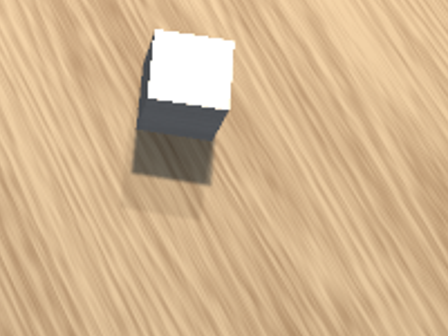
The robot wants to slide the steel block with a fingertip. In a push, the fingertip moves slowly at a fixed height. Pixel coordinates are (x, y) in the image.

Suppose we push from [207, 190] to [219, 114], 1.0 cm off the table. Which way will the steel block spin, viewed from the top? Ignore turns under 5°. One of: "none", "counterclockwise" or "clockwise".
counterclockwise
